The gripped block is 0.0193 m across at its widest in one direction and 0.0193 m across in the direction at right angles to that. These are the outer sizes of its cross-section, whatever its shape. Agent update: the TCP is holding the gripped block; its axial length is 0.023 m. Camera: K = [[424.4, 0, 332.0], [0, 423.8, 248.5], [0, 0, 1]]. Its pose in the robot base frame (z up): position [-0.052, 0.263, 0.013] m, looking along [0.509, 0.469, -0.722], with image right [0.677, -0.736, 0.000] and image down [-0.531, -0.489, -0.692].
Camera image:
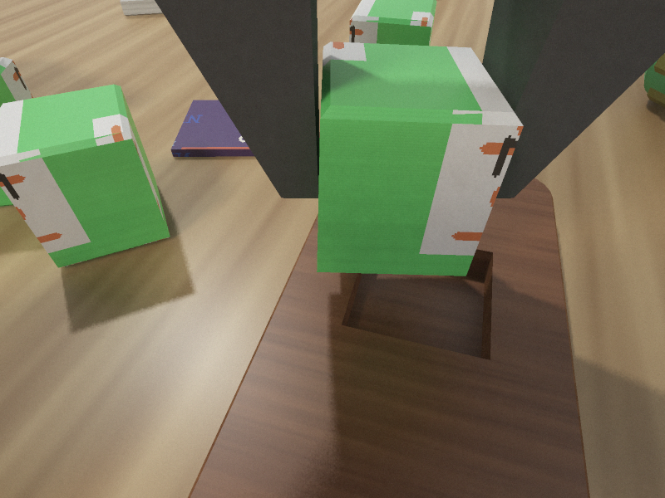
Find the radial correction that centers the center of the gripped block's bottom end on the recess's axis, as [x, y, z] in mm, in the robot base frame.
[1.1, -7.5, 0.0]
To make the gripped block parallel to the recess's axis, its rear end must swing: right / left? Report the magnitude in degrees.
Left, 2°
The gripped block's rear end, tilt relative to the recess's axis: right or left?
Right
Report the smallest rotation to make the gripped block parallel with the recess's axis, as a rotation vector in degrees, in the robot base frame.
[0, -3, 0]
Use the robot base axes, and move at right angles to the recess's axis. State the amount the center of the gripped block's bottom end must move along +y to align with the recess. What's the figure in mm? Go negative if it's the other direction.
-7.5
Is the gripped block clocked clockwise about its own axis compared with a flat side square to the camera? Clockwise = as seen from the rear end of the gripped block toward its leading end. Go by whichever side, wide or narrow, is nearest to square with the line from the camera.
No
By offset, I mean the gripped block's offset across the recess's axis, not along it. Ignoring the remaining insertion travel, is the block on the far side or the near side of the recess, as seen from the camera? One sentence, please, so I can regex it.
It is on the far side.
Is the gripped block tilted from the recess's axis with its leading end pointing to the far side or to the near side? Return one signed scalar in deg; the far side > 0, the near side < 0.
-3
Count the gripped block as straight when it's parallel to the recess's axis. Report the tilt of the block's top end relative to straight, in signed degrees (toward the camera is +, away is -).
-3°
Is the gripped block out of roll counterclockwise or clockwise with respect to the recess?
Counterclockwise
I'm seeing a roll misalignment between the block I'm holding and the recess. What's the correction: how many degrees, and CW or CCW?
16° CW
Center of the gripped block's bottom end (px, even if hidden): (384,229)
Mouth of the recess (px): (422,285)
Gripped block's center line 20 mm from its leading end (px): (406,98)
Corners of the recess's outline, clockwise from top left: (371,229), (493,252), (490,360), (341,325)
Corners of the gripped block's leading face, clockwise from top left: (325,192), (433,195), (455,275), (323,271)
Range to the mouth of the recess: 6.7 cm
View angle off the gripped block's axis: 49°
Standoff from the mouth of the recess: 7.9 mm
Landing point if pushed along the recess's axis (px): (379,265)
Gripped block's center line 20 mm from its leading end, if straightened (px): (399,101)
